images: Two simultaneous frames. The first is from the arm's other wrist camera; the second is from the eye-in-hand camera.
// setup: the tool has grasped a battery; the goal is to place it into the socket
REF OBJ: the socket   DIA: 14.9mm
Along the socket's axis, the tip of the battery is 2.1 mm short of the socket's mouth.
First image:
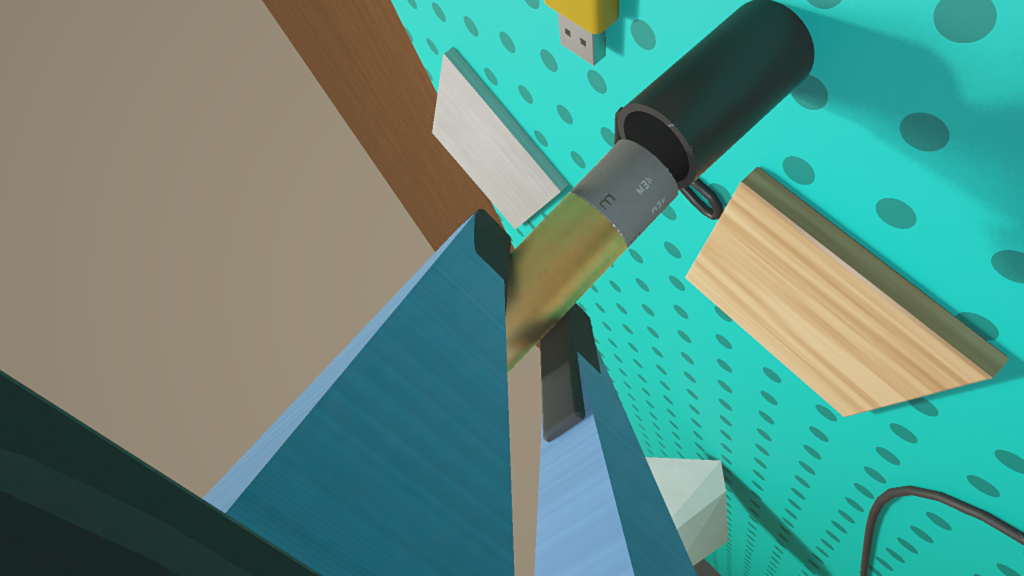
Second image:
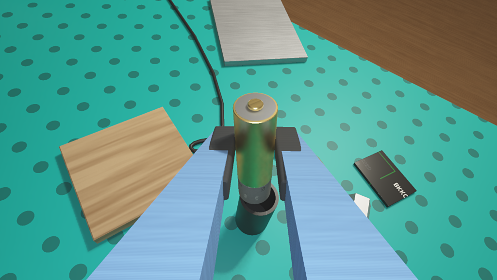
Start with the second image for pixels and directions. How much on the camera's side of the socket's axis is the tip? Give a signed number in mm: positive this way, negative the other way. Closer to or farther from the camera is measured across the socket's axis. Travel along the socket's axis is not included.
-1.1

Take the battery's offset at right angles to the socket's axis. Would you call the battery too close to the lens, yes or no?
No

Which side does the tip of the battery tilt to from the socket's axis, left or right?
Right

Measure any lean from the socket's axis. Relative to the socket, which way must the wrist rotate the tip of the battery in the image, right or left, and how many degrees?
Left, 8 degrees

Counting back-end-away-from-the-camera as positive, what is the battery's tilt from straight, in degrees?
5 degrees

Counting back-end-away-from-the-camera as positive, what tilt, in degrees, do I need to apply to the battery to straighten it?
-5 degrees
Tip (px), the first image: [648, 167]
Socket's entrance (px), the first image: [655, 147]
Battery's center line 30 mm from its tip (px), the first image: [532, 289]
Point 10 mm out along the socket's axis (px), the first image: [614, 183]
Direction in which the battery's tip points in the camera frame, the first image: [0.69, -0.72, 0.03]
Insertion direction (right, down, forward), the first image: [0.73, -0.66, 0.18]
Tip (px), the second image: [254, 190]
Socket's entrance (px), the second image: [259, 196]
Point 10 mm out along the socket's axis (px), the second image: [262, 186]
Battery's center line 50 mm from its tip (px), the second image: [255, 106]
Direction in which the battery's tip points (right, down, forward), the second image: [0.01, 0.66, 0.75]
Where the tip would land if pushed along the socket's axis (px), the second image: [253, 192]
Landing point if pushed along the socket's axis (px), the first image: [656, 160]
